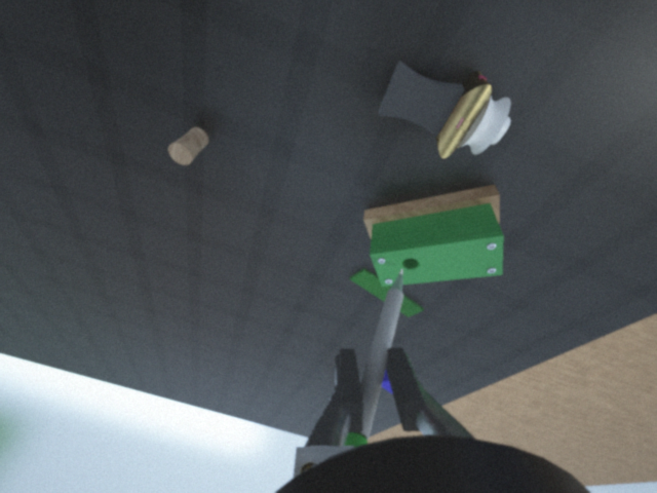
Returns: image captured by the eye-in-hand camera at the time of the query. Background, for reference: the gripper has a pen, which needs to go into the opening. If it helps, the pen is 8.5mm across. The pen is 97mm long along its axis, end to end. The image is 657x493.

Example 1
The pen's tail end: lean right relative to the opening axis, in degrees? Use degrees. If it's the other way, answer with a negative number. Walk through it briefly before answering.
Leading end at (402, 269)
50 mm back along its center line: (381, 346)
If it were straight, that would be at (404, 351)
The difference has a component of 22.6 px left
At about 2.24 px/mm, that's 22.6 / 2.24 = 10.1 mm
Its tail end leans asin(10.1 / 50) = 12° that way, so its leading end points right
=> -12
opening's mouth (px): (410, 264)
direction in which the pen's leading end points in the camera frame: [0.36, -0.66, 0.66]
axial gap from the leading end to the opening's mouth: 2.6 mm
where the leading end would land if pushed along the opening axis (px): (402, 266)
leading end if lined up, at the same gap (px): (410, 268)
